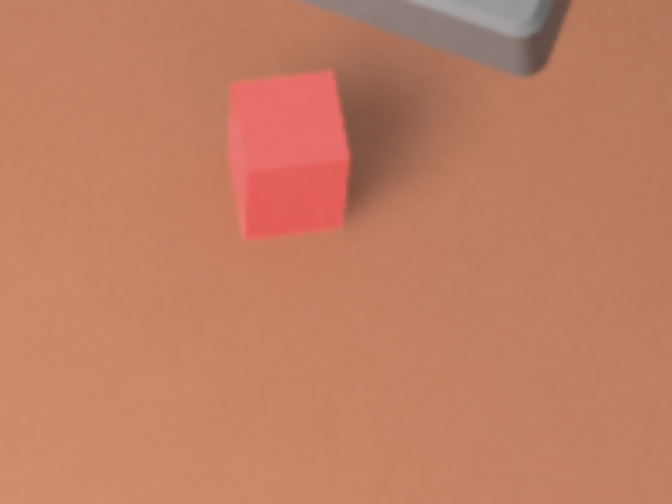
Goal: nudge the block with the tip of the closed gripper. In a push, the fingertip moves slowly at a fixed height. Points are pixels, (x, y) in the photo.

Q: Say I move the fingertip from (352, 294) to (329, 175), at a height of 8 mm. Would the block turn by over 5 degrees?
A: Yes

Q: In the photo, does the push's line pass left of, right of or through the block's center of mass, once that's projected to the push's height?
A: Right of it

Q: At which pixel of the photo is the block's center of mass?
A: (287, 157)

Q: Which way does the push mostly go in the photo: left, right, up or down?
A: up
